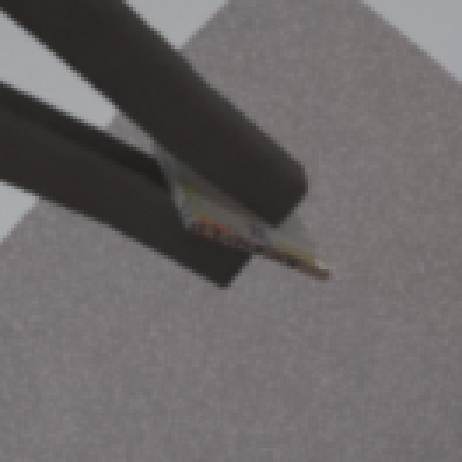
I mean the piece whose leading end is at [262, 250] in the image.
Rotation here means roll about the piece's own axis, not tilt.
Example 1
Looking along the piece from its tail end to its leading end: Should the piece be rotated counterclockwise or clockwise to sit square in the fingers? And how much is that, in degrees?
counterclockwise, 9°
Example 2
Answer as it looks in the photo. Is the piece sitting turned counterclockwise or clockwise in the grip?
counterclockwise
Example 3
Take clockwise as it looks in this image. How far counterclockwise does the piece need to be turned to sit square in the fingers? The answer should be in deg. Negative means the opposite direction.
-9
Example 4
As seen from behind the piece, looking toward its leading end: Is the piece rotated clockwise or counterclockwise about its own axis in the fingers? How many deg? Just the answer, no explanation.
clockwise, 9°
